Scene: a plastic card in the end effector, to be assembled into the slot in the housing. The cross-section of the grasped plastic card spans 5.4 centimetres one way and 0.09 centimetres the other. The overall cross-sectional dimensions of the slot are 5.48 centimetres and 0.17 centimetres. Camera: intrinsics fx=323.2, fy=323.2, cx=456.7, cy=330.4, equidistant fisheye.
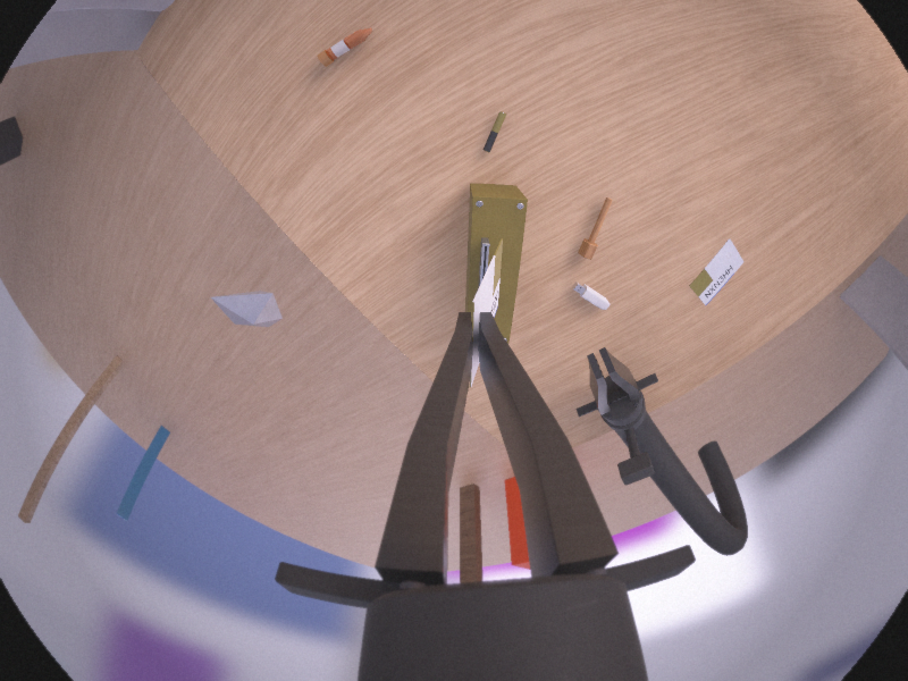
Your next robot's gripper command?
Tilt the plastic card's rear end 15° to the right and 4° away from the viewer, pivoting on its tip. Move the plastic card 12 mm to the left and 16 mm away from the viewer. Then guide it straight in.
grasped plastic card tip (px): [499, 274]
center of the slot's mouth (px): [483, 277]
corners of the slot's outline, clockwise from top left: [484, 246], [486, 246], [482, 305], [480, 305]
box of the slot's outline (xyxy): [480, 246, 486, 305]
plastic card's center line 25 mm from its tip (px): [493, 290]
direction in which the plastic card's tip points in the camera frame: [0.27, -0.57, 0.77]
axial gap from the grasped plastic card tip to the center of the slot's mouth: 30 mm
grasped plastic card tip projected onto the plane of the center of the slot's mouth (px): [495, 256]
